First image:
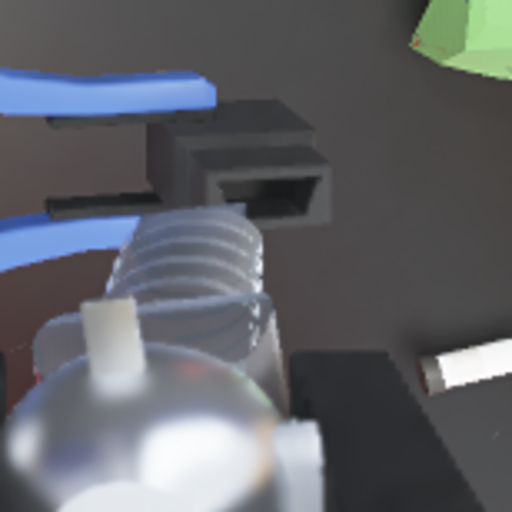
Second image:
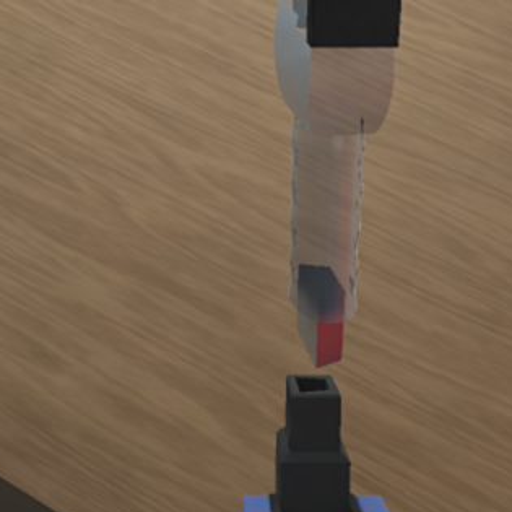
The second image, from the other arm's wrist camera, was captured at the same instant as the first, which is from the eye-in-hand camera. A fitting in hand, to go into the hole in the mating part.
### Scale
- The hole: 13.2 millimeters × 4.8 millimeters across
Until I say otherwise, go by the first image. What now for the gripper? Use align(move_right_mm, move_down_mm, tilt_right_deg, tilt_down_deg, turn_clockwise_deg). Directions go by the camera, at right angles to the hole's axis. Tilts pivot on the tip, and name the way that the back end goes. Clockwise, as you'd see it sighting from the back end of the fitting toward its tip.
align(11.2, -0.2, 18, 1, 10)
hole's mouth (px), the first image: [269, 198]
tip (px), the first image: [196, 226]
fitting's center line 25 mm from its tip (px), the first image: [178, 309]
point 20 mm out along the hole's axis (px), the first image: [323, 256]
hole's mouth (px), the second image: [312, 383]
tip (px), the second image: [320, 348]
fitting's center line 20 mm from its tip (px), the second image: [324, 219]
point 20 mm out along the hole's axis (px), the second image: [314, 257]
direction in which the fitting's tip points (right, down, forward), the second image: [0.01, 0.85, 0.53]
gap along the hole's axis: 7.6 mm
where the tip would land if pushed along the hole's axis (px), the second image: [319, 398]
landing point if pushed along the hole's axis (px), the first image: [181, 205]

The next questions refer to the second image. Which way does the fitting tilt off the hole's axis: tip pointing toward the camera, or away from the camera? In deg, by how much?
18° away

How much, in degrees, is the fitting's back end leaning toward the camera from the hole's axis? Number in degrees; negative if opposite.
18
